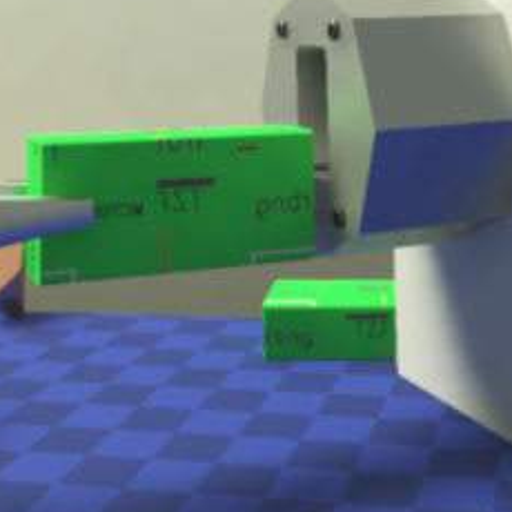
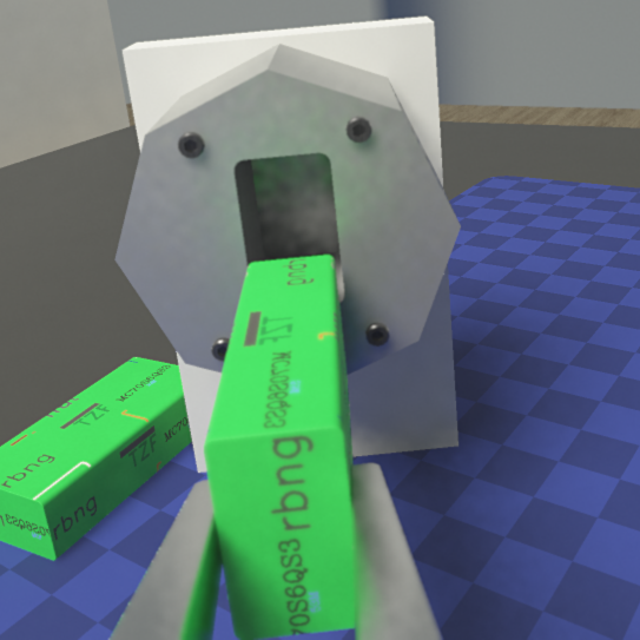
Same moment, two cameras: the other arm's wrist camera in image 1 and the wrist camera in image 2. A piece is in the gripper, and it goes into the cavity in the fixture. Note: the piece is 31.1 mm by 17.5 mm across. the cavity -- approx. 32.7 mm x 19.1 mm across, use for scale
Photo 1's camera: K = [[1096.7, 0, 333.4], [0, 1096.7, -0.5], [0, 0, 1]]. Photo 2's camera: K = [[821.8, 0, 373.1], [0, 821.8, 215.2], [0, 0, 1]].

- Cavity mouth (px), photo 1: (312, 111)
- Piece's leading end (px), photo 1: (299, 190)
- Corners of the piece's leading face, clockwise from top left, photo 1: (286, 124), (314, 130), (314, 260), (285, 247)
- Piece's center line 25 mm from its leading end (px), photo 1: (203, 197)
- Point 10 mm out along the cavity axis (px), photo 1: (275, 114)
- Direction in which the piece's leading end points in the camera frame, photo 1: [0.90, 0.01, 0.43]
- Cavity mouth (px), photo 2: (290, 234)
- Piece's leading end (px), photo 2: (299, 329)
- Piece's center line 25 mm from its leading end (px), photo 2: (295, 389)
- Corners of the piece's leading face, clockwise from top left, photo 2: (246, 262), (334, 254), (348, 392), (265, 401)
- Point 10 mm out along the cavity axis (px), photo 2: (288, 252)
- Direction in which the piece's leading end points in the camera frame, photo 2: [-0.06, -0.28, 0.96]
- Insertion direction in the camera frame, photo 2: [-0.05, -0.32, 0.95]
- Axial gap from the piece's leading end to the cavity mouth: 3.9 mm
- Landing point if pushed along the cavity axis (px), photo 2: (299, 321)
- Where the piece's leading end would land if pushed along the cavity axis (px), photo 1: (314, 189)

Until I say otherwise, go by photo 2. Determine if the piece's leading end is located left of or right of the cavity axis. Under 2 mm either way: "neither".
Right

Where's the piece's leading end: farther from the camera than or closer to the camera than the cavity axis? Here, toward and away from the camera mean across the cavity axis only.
Farther

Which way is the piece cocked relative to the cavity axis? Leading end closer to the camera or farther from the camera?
Farther

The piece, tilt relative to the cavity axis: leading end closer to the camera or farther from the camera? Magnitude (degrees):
2° farther
